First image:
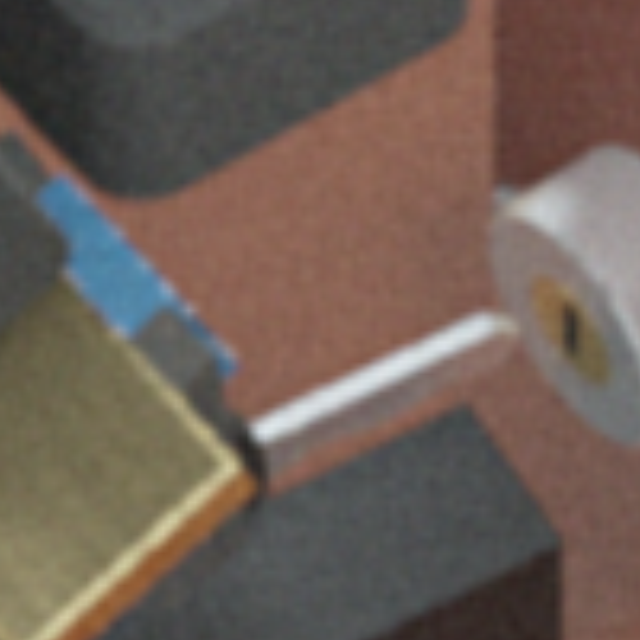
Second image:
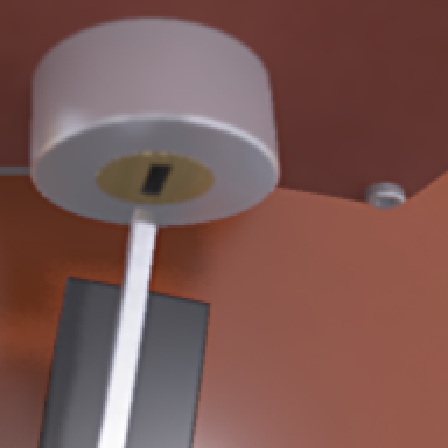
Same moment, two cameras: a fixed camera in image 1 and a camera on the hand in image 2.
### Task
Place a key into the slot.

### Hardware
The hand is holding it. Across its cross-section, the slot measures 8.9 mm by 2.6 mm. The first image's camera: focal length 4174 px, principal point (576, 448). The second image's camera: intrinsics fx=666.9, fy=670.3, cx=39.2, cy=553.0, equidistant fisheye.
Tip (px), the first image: (514, 332)
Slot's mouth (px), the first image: (571, 330)
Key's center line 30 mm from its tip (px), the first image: (265, 451)
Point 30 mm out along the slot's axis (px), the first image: (348, 476)
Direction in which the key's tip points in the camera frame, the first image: [0.86, -0.43, 0.27]
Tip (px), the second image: (143, 214)
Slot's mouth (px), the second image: (155, 180)
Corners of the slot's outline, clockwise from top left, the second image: (151, 162), (173, 164), (159, 196), (139, 194)
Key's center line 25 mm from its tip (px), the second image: (110, 426)
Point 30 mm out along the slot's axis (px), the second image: (158, 423)
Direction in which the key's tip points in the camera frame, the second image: [0.16, -0.98, -0.10]
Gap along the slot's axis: 6.2 mm
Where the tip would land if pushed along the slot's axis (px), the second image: (142, 168)
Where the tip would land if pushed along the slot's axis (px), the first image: (559, 302)

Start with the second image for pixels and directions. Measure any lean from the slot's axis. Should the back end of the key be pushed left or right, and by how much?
Right, 9°

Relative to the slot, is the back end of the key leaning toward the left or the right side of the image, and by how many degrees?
Toward the left side, 9 degrees

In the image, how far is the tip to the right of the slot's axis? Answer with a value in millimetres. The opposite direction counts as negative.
-1.5

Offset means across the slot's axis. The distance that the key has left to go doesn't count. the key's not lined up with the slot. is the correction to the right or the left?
to the right

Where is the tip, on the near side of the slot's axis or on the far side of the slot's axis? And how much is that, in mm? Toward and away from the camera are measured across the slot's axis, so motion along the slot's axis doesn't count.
Near side, 3.3 mm

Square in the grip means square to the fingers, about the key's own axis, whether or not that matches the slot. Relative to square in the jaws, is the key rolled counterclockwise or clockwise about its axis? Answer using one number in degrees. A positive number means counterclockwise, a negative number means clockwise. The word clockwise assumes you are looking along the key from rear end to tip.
0

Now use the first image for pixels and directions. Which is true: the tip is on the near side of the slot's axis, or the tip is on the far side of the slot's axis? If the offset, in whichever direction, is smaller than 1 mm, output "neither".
Near side

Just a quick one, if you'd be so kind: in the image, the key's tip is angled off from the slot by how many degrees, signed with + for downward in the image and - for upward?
+7°
